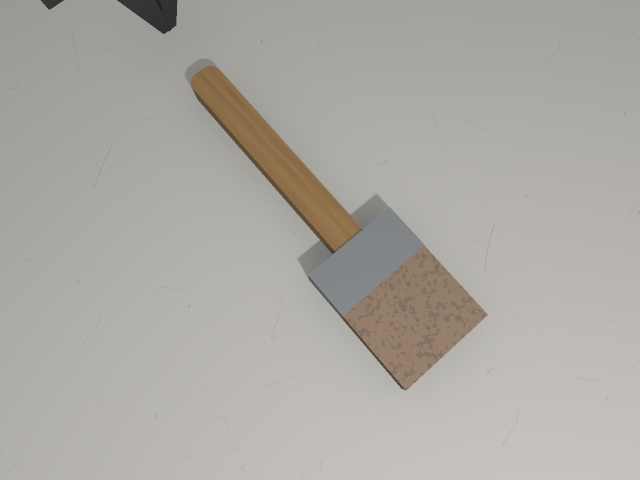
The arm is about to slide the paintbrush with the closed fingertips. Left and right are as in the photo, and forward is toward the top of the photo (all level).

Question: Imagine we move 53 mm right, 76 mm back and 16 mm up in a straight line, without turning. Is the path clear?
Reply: Yes
